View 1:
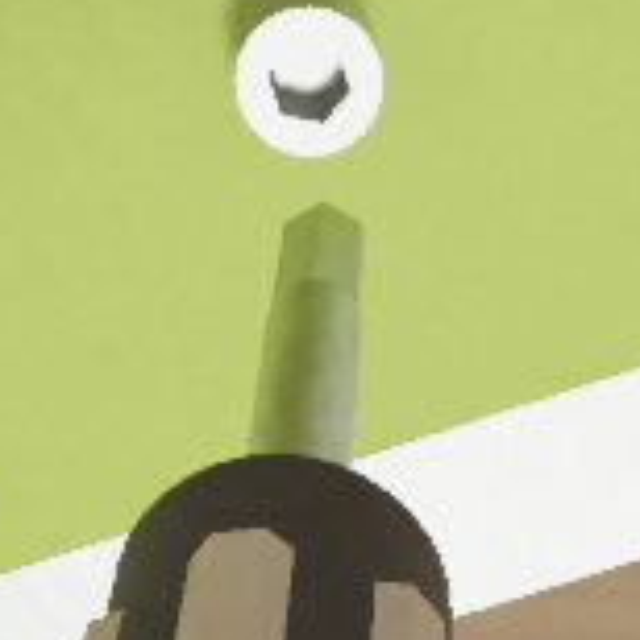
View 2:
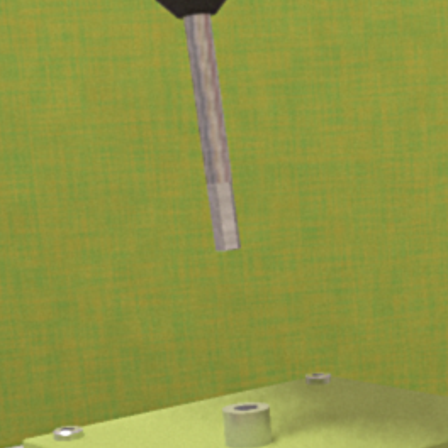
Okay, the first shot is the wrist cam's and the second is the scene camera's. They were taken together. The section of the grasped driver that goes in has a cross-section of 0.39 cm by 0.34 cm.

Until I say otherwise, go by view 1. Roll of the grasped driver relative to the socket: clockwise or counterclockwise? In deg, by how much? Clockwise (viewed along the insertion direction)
18 degrees clockwise

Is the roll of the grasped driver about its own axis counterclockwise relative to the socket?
No

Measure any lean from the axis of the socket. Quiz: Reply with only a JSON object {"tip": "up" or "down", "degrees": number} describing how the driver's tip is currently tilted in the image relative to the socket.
{"tip": "up", "degrees": 3}

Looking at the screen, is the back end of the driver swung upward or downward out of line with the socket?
downward

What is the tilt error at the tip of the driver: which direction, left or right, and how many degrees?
Right, 3°

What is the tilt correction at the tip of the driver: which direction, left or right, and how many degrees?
Left, 3°

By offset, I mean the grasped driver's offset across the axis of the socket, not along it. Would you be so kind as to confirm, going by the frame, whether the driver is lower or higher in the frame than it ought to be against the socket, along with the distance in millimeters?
Lower, 1.0 mm

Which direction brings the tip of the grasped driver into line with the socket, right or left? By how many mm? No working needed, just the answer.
0.5 mm left

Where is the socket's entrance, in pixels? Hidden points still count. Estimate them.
[309, 82]

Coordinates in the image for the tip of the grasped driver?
[324, 243]

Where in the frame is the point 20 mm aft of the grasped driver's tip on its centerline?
[303, 420]

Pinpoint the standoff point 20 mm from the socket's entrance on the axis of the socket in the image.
[312, 192]

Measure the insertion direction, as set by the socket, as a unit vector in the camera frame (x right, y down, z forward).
[-0.04, -0.52, 0.85]

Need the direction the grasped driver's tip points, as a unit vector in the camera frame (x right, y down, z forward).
[0.01, -0.56, 0.83]

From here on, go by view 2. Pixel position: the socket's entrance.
[245, 407]

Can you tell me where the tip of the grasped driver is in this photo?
[228, 250]

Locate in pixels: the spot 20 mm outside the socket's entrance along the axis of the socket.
[236, 279]

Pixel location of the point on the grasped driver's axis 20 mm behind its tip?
[210, 114]

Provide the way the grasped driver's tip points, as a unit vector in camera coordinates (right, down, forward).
[0.11, 0.97, 0.23]

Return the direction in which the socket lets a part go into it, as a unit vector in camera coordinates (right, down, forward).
[0.05, 0.96, 0.26]

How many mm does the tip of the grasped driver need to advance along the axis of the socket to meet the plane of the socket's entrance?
24.5 mm

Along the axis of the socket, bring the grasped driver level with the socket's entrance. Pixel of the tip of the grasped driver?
[240, 409]

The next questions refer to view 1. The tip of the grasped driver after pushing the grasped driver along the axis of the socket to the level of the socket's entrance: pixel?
[318, 101]
